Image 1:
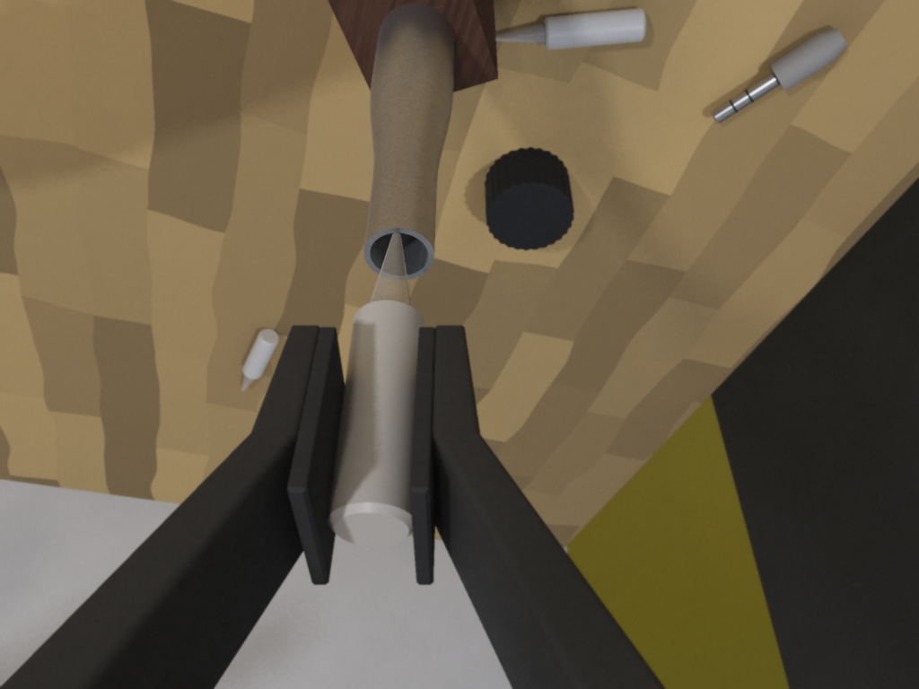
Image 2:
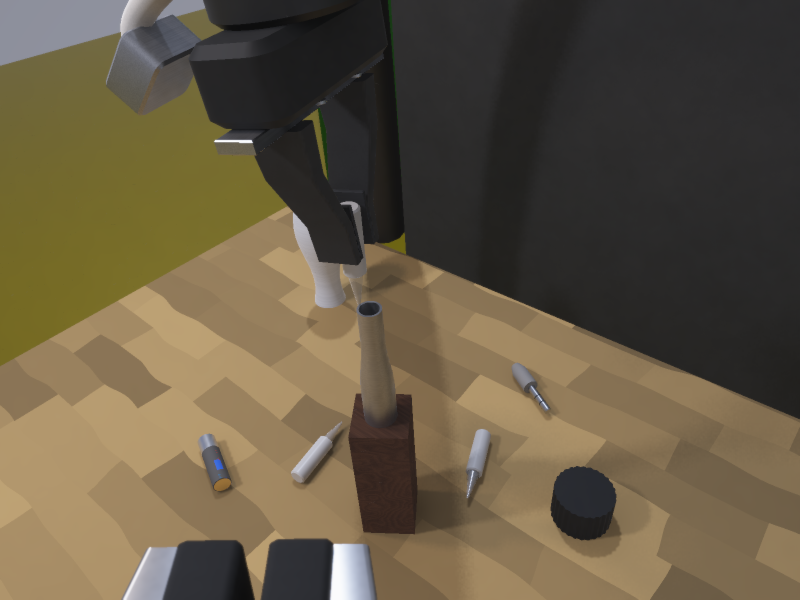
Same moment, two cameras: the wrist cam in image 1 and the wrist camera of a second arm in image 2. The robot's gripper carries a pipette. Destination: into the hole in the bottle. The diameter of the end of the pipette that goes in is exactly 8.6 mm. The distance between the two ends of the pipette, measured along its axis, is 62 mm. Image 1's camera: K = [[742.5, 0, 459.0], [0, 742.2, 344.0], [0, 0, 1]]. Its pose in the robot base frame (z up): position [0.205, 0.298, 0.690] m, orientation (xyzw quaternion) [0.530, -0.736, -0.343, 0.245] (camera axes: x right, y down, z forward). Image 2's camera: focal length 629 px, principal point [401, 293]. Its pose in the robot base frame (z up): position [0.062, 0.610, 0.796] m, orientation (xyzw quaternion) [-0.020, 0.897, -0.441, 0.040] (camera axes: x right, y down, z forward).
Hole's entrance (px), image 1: [399, 254]
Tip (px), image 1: [396, 236]
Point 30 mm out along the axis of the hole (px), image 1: [389, 371]
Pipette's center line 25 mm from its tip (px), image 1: [388, 332]
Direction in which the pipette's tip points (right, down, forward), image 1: [0.00, -0.76, 0.64]
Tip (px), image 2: [359, 305]
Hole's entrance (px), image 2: [369, 308]
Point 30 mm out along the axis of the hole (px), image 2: [364, 264]
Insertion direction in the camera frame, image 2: [0.05, 0.79, 0.61]
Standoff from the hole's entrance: 1.1 mm
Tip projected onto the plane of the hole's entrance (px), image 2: [359, 306]
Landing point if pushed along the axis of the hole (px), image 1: [397, 232]

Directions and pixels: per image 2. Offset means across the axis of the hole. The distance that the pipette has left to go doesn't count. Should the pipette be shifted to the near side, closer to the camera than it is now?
Yes

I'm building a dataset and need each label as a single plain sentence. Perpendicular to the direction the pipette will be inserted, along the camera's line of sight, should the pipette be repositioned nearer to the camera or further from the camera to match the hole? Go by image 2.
It should be repositioned nearer to the camera.

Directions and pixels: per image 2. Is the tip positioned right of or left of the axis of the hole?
Left

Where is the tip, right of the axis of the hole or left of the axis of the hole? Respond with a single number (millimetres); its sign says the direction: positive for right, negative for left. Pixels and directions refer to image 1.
-0.8

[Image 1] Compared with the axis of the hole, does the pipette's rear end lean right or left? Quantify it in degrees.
0 degrees
